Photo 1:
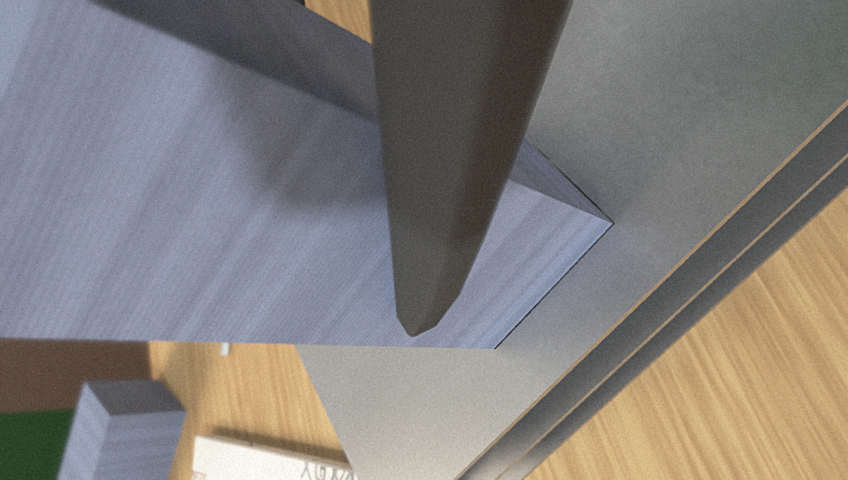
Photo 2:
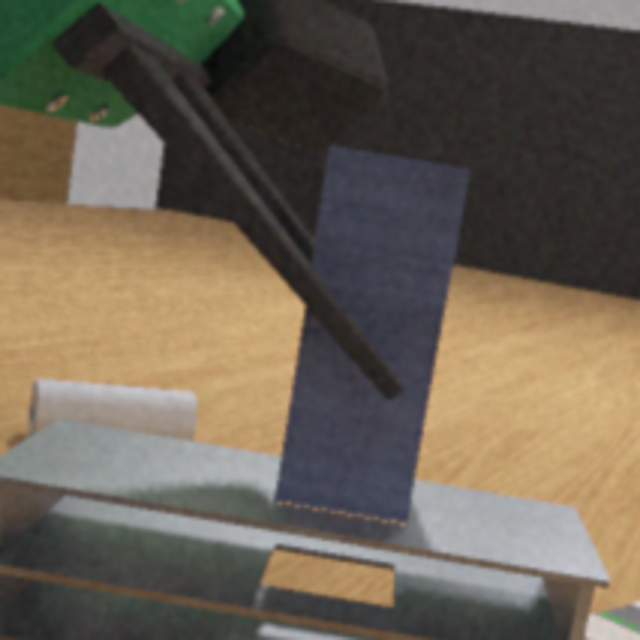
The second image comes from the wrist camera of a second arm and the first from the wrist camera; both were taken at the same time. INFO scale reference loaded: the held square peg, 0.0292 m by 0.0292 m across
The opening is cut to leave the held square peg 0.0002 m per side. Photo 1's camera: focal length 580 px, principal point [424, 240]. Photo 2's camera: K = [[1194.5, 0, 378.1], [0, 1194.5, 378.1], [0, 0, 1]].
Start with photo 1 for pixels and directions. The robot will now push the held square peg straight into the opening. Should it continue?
Yes. It's lined up and straight, so push it straight in.
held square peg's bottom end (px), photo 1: [499, 230]
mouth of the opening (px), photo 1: [500, 230]
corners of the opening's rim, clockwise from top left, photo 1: [506, 117], [615, 223], [494, 350], [412, 235]
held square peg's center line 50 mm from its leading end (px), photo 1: [253, 157]
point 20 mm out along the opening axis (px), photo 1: [427, 209]
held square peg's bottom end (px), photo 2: [344, 494]
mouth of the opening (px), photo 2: [344, 495]
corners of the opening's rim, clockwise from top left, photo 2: [287, 469], [408, 489], [407, 524], [272, 501]
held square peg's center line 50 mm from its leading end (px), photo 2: [381, 278]
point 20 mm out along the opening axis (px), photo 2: [358, 410]
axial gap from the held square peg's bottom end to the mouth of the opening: 0.2 mm
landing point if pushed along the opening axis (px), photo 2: [344, 495]
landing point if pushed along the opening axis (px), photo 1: [500, 230]

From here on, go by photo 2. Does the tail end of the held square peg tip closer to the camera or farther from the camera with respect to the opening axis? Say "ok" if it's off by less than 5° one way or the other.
ok
